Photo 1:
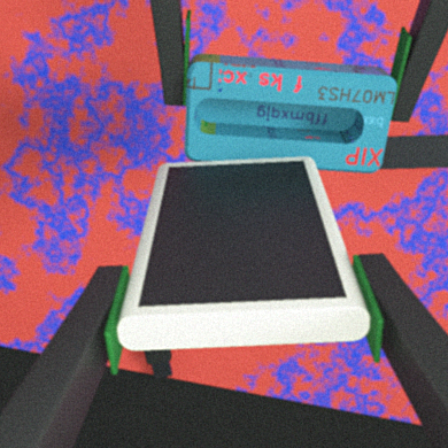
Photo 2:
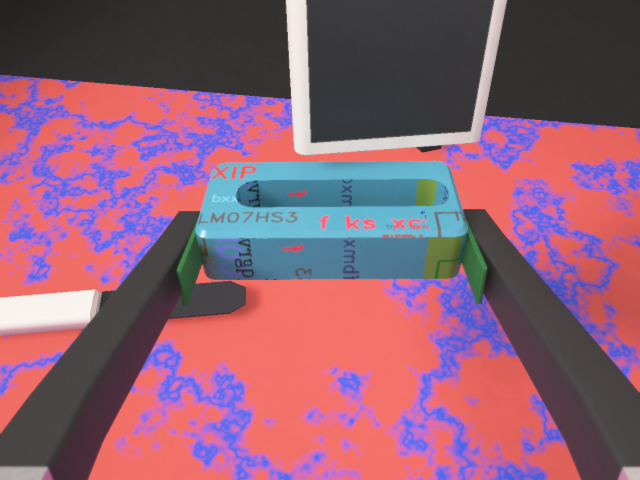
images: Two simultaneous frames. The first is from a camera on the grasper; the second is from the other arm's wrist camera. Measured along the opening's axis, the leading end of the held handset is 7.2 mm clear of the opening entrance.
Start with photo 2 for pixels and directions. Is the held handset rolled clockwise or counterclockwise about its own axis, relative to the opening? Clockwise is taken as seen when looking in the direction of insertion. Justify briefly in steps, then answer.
Across its leading end, its midline runs from (294, 148) to (478, 135)
Matched to the opening, that would run from (294, 142) to (481, 140)
So it's rolled about 7° counterclockwise
=> counterclockwise
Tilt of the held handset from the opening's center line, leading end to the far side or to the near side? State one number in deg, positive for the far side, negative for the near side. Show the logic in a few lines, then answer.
Leading end at (387, 141)
30 mm back along its center line: (393, 61)
If it were straight, that would be at (393, 61)
The difference has a component of 0.0 px to the far side
At about 1.27 px/mm, that's 0.0 / 1.27 = 0.0 mm
Its back end leans asin(0.0 / 30) = 0° that way
=> 0
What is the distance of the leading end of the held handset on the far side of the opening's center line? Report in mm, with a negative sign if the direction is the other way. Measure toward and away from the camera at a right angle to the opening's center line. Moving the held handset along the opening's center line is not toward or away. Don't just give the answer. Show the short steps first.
Photo 2: leading end at (387, 141), opening at (342, 192)
Photo 1: leading end at (236, 171), opening at (279, 121)
Let g be the gap along the axis, d the offset away from photo 2's camera, and s the offset to the right in photo 2
s ≈ 15.2 mm
In photo 2 it looks 18.5 mm out along the axis: 0.81 g + 0.59 d - 0.03 s = 18.5
In photo 1 it looks 15.3 mm out along the axis: 0.29 g + 0.87 d - 0.41 s = 15.3
Solving: g = 7.1 mm, d = 22.4 mm
=> +22.4
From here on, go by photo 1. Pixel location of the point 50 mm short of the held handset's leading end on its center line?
(238, 220)
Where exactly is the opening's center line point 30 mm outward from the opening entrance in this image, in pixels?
(285, 143)
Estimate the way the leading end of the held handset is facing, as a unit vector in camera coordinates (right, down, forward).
[-0.01, -0.49, 0.87]
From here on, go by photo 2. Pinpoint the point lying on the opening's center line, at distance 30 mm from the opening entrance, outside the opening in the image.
(342, 113)
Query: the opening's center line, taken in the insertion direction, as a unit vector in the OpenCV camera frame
[0.02, 0.76, 0.65]
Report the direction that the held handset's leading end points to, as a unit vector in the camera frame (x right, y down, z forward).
[0.02, 0.76, 0.65]
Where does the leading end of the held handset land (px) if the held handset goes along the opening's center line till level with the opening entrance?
(386, 158)
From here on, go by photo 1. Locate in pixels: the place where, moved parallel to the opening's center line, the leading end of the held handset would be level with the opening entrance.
(236, 166)
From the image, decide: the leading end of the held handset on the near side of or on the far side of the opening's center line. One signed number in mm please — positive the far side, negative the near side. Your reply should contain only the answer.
+16.8
